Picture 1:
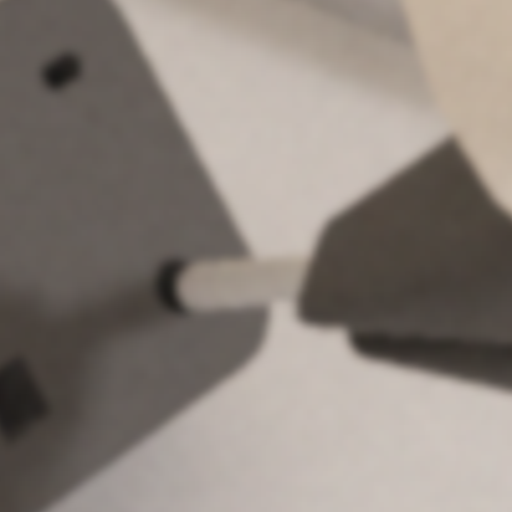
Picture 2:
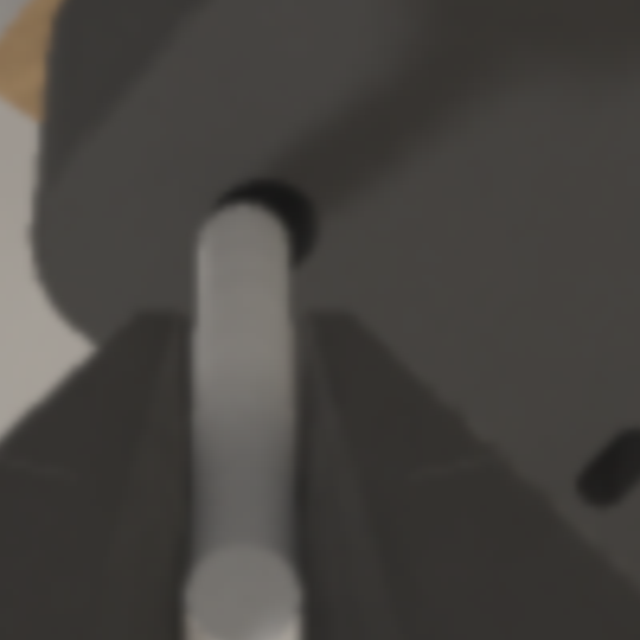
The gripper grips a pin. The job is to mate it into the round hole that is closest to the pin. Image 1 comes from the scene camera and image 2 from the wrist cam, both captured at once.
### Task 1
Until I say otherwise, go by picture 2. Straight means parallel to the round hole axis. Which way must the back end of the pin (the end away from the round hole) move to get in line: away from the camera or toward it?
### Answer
Away from the camera

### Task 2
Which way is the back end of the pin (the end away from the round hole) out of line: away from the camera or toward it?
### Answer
Toward it

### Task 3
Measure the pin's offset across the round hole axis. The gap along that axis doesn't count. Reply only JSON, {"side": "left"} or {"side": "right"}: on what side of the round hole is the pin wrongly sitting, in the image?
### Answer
{"side": "left"}

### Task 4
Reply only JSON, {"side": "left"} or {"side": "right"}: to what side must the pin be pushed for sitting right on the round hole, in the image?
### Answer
{"side": "right"}

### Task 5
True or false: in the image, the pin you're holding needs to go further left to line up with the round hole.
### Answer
False
